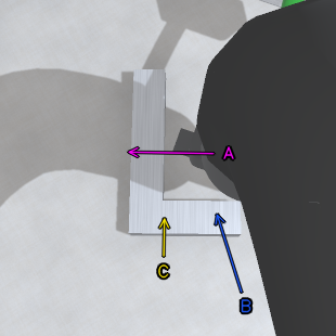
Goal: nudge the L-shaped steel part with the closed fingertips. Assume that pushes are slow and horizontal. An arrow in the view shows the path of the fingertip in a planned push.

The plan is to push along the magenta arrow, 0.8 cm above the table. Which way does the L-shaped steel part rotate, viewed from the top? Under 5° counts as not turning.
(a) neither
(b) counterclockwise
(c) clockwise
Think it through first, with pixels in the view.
The push goes from [213, 153] to [129, 152].
In the view, it goes mostly left.
The center of mass is at [164, 172].
The push's line passes above the center of mass.
Pushing left, above the center of mass, turns it counterclockwise.
Answer: b
